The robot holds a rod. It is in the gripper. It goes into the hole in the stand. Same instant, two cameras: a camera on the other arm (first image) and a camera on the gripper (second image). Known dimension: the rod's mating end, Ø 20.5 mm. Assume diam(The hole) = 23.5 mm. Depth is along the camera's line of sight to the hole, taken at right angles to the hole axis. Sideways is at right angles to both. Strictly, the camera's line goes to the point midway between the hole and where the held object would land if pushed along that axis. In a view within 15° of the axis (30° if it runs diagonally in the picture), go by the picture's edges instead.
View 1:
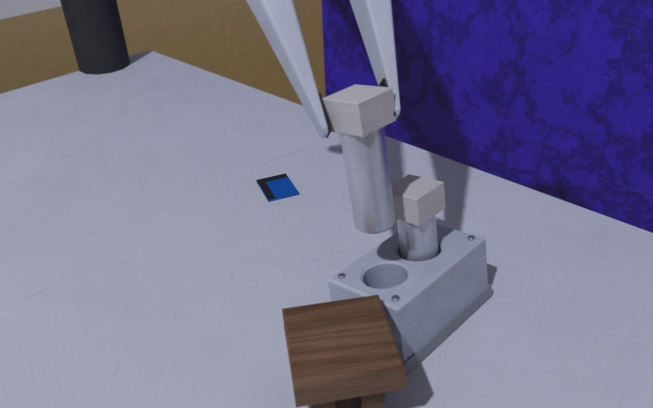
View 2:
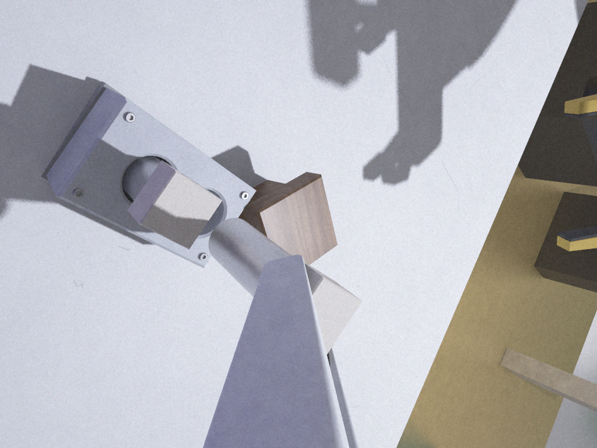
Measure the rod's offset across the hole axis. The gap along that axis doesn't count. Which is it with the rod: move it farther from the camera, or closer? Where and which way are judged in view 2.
Move it closer to the camera, 0.9 mm.
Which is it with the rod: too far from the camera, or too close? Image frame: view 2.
Too far from the camera, 0.9 mm.
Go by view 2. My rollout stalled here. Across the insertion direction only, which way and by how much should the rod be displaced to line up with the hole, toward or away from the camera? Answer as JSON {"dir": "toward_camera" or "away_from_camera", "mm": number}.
{"dir": "toward_camera", "mm": 0.9}
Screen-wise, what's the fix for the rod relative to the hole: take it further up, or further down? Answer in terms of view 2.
Take it further up on the screen.
